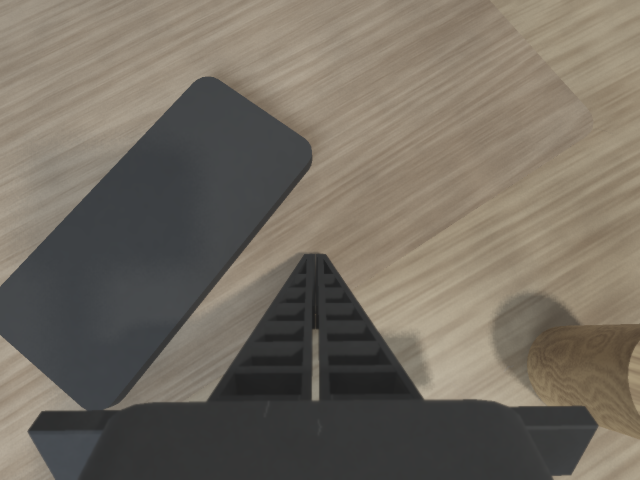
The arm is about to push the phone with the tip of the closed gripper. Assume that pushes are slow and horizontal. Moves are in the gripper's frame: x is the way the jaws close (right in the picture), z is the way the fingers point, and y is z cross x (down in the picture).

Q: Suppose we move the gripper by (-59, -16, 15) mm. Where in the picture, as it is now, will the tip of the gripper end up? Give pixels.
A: (179, 216)

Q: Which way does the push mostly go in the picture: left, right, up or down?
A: left

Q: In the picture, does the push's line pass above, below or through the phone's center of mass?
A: Above it

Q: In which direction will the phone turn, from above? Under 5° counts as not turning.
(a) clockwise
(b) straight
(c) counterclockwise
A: c
